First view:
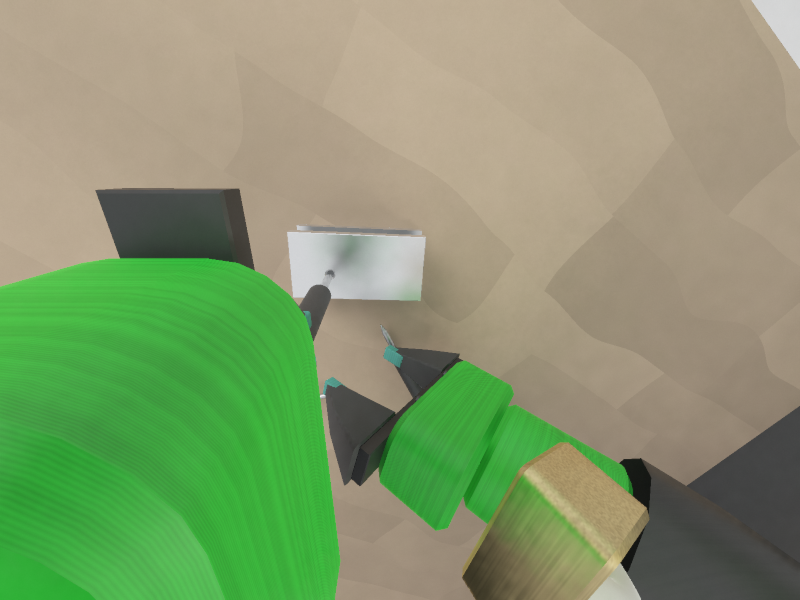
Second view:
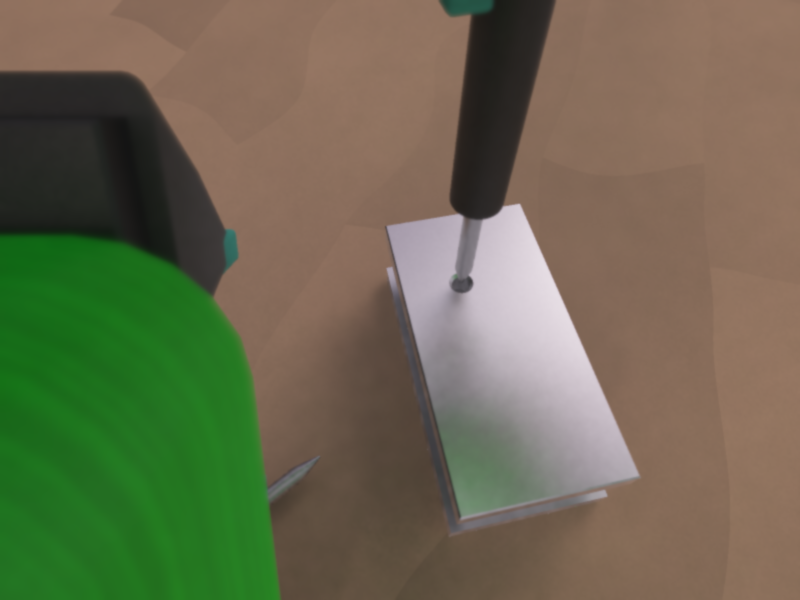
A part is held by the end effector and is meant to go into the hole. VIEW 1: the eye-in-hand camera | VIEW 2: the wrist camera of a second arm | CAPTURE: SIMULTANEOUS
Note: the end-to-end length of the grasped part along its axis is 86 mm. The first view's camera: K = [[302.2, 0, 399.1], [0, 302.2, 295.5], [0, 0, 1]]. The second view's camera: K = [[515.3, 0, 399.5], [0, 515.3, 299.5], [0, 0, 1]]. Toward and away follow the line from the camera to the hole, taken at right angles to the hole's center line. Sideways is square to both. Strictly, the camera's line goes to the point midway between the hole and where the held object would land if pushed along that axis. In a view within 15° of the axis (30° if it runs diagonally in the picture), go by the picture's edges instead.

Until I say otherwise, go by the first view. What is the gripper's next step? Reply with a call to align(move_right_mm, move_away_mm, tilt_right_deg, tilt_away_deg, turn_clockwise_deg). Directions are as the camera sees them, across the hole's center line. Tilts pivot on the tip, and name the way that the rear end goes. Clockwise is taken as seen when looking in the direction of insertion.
align(0.0, -0.1, 0, 0, 0)
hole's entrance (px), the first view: (330, 274)
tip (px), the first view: (330, 274)
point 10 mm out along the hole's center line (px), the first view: (327, 280)
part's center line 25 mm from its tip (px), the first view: (322, 289)
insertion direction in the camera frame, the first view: [-0.05, -0.38, 0.92]
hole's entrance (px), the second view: (461, 282)
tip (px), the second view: (461, 282)
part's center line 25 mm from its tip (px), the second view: (472, 221)
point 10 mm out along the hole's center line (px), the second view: (465, 261)
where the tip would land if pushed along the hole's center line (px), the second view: (461, 282)
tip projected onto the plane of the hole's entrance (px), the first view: (330, 274)
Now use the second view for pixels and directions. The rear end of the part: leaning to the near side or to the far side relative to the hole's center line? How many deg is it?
0 degrees
